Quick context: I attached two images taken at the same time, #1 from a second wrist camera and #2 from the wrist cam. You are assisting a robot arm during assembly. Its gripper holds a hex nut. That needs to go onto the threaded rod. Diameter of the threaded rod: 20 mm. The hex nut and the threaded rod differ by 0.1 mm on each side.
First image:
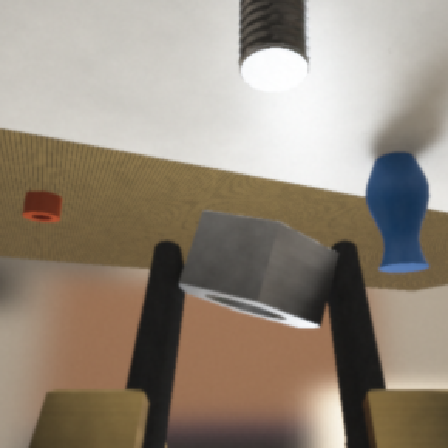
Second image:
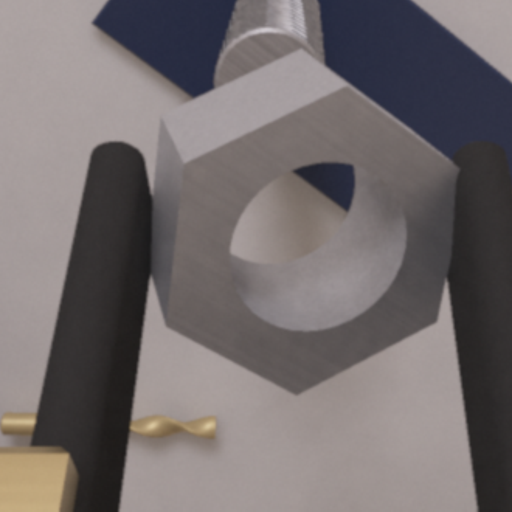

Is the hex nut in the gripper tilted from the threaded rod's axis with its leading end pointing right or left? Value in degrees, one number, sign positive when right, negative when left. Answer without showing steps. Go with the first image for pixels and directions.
16
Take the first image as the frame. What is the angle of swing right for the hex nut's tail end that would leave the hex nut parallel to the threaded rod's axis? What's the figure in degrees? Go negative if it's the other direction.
16
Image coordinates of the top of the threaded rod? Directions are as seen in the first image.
(274, 71)
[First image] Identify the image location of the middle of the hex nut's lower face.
(265, 240)
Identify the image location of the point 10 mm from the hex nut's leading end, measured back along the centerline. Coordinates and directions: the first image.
(254, 279)
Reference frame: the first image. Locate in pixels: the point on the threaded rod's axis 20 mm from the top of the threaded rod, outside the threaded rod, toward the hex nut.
(275, 137)
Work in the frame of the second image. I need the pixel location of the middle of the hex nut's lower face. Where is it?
(279, 191)
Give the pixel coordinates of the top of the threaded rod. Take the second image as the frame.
(269, 82)
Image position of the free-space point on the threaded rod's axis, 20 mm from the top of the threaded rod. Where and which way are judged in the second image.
(265, 119)
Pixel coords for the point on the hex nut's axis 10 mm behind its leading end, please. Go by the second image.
(302, 223)
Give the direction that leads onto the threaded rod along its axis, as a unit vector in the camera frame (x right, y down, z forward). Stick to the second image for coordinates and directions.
[0.00, -0.35, 0.94]
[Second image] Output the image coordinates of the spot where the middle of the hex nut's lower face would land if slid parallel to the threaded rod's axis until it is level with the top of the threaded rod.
(285, 82)
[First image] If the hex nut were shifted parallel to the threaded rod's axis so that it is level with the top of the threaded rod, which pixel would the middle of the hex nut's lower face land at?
(264, 71)
